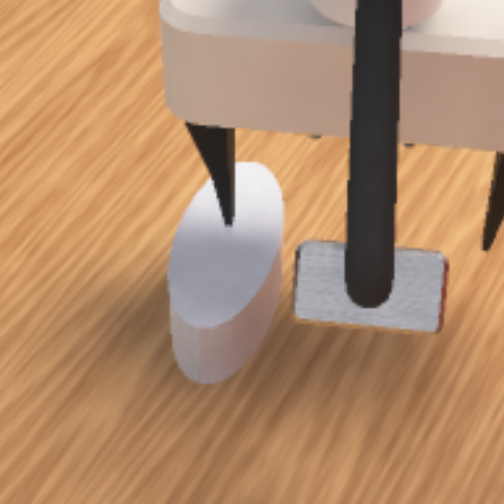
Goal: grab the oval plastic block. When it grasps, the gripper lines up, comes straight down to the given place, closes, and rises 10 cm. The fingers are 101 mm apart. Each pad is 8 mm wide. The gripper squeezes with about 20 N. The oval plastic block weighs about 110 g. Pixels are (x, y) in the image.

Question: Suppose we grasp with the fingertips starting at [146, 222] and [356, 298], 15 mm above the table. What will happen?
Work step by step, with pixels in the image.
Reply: Way in: clear.
The fingers overlap it by 20 mm from their tips.
Width at the pads: 44 mm
Once gripped, the pads press on it about 5° from head-on.
Weight: about 110 g
Center of mass: [227, 268], 11 mm horizontally from the middle of where it's gripped
The pads can hold that.
Answer: It's held firmly, and lifts cleanly.
